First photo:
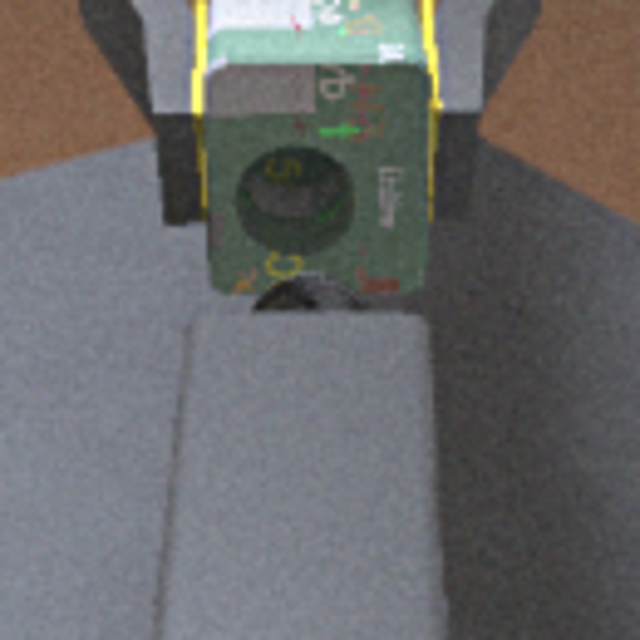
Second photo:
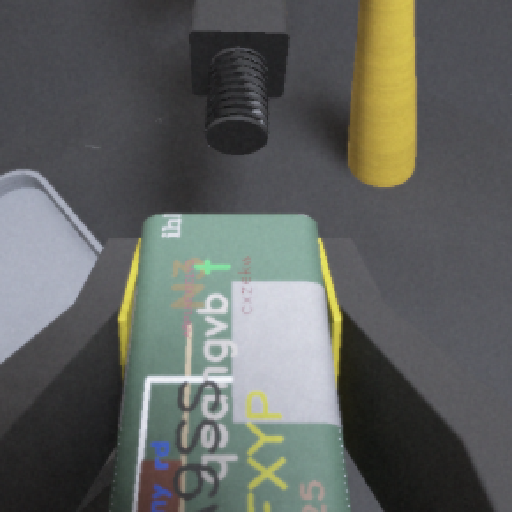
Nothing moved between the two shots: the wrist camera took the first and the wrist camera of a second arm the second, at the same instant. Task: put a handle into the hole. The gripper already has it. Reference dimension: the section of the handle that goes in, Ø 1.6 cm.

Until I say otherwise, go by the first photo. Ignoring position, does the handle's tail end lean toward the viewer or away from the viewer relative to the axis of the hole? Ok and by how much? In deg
toward, 4 degrees
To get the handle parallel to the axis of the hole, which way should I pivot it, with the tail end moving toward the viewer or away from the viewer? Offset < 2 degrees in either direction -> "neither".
away
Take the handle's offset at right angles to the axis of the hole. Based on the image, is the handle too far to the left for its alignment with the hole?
No
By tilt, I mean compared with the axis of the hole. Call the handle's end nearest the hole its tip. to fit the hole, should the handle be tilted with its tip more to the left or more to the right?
left
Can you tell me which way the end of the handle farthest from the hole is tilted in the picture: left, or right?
Left
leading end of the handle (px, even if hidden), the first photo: (310, 331)
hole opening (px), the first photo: (295, 202)
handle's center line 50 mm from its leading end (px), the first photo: (304, 555)
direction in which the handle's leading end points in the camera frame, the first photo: [0.02, -0.38, 0.92]
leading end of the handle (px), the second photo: (236, 138)
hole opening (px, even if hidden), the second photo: (245, 272)
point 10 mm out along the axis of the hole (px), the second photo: (244, 227)
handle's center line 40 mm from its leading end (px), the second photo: (239, 24)
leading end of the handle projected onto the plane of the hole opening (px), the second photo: (238, 274)
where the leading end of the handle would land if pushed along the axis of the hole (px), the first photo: (305, 208)
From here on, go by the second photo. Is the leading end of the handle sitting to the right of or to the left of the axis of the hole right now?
left
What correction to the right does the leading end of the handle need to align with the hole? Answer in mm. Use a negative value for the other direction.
1.4
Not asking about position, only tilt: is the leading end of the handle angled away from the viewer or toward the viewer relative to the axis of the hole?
away
